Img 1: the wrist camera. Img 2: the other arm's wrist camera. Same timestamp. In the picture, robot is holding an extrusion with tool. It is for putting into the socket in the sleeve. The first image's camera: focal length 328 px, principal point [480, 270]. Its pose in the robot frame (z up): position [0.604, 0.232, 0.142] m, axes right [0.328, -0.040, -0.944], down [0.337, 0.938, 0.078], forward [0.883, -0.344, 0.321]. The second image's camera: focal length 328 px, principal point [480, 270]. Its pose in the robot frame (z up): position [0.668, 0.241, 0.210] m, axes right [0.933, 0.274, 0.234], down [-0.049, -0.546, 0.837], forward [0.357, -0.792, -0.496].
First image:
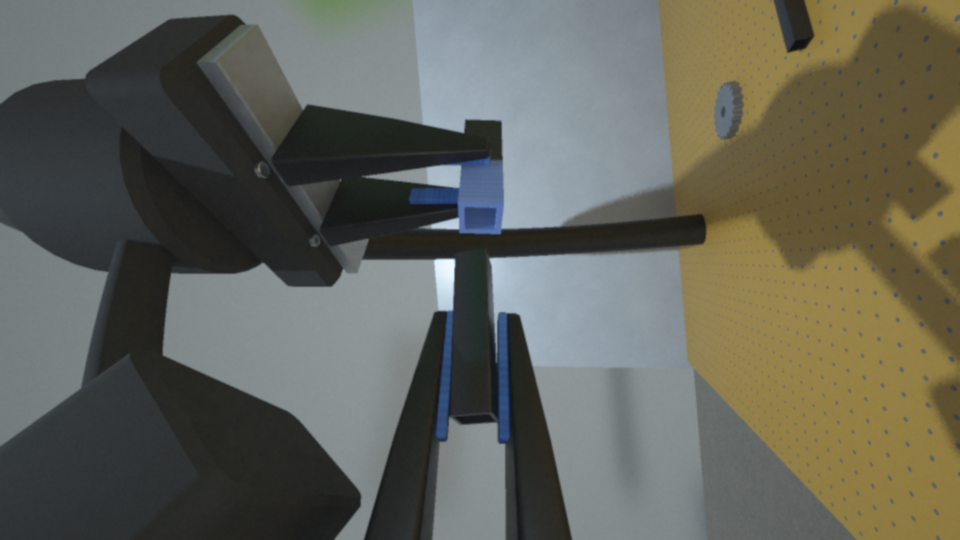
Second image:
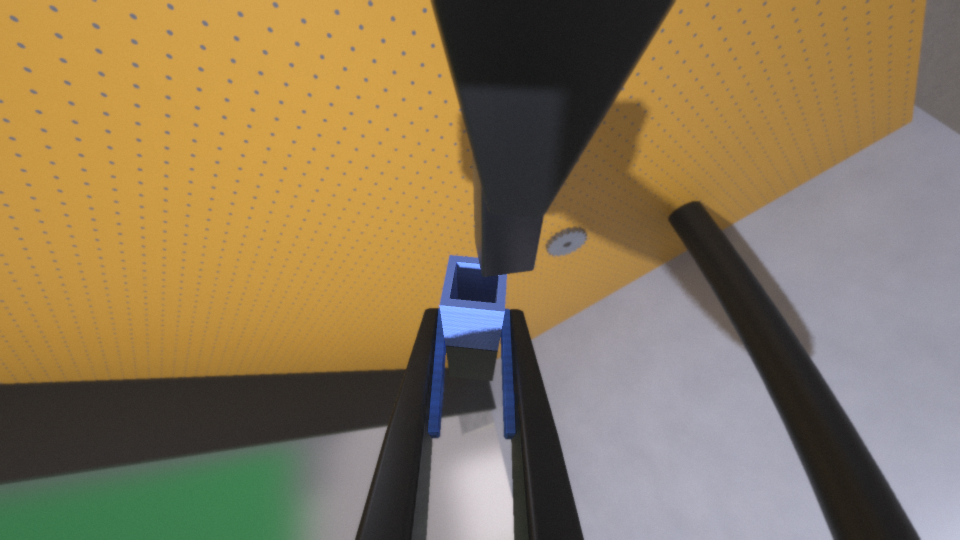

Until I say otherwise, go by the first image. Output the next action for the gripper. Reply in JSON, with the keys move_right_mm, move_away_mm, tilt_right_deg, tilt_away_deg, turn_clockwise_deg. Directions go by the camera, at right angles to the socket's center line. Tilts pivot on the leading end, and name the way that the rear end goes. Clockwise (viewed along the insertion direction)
{"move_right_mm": 1.7, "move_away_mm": -5.5, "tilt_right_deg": -2, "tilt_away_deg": 2, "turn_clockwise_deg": 15}
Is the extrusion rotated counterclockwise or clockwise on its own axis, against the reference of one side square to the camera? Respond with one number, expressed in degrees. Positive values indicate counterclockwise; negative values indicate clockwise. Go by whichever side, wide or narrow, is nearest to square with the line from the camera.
13.8
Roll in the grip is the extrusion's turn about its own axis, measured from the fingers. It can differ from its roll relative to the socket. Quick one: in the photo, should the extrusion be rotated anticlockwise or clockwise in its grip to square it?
It should be rotated clockwise in its grip.
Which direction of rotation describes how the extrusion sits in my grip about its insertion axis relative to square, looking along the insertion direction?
Counterclockwise
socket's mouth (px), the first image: [480, 219]
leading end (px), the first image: [473, 260]
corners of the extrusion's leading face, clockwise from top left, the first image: [454, 253], [485, 247], [492, 267], [462, 271]
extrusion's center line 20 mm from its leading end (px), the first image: [474, 316]
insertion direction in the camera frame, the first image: [0.02, -0.82, 0.57]
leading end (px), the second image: [503, 254]
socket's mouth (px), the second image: [475, 281]
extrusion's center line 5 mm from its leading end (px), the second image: [504, 235]
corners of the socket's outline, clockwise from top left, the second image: [456, 261], [499, 265], [496, 303], [449, 298]
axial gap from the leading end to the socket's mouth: 12.8 mm
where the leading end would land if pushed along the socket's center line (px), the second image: [498, 290]
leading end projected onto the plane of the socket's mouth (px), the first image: [474, 230]
